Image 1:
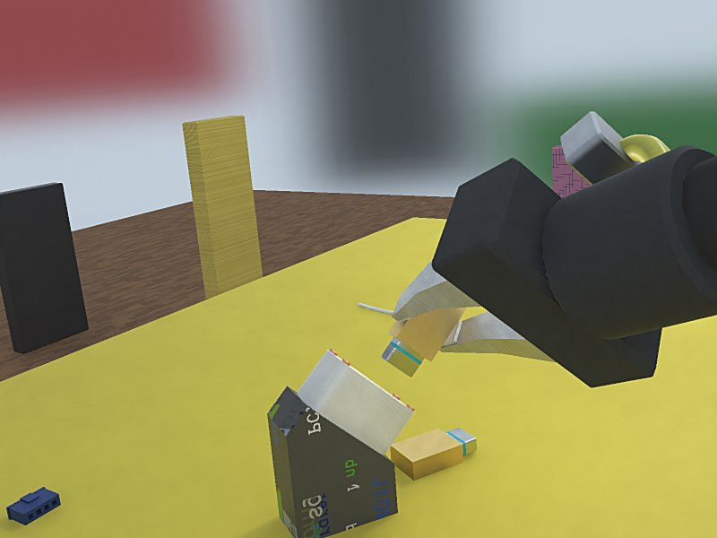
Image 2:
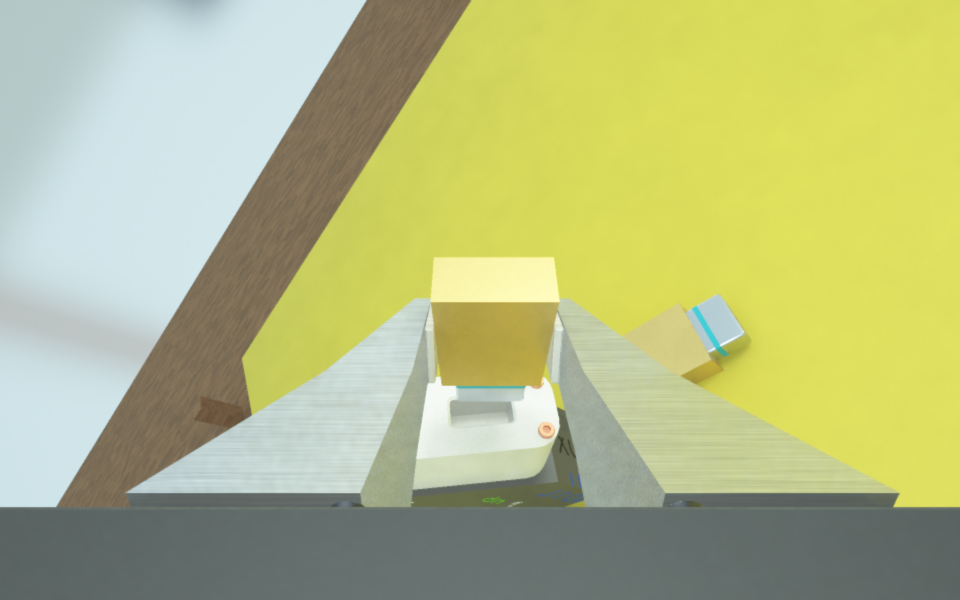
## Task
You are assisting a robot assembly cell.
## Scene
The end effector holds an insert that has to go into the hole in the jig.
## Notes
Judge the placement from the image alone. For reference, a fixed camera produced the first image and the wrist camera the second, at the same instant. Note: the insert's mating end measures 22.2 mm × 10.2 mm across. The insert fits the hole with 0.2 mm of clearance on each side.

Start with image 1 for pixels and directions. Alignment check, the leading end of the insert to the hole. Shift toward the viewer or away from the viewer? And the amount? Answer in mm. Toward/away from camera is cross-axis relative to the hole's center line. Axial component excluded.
Toward, 1.1 mm
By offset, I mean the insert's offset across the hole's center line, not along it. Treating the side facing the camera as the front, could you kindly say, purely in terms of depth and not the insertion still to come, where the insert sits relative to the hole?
Behind it
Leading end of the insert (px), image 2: (489, 388)
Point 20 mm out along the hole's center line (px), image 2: (484, 382)
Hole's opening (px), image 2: (481, 409)
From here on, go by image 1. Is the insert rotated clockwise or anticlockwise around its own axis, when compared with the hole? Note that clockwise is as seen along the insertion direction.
Clockwise
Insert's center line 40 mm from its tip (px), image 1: (431, 314)
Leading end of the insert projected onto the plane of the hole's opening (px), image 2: (487, 409)
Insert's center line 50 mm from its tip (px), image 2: (493, 295)
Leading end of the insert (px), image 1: (396, 367)
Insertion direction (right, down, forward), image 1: [-0.58, 0.81, -0.09]
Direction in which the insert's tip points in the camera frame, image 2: [0.00, 0.60, 0.80]
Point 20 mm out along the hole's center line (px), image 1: (397, 360)
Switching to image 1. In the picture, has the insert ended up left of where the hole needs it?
No
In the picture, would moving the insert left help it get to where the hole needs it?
Yes
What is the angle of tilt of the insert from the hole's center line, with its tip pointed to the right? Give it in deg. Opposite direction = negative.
2
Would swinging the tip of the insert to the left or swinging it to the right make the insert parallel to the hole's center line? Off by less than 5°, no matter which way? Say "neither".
neither
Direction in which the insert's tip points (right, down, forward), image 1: [-0.56, 0.83, -0.07]
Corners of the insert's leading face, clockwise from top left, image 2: (458, 375), (520, 375), (522, 401), (458, 401)
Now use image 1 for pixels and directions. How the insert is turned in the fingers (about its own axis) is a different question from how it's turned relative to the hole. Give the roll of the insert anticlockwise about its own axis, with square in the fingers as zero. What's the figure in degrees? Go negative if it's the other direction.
0
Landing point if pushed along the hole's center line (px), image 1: (381, 388)
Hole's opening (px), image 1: (378, 386)
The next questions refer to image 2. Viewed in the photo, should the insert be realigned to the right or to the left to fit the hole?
Left
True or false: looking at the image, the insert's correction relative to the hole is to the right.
False
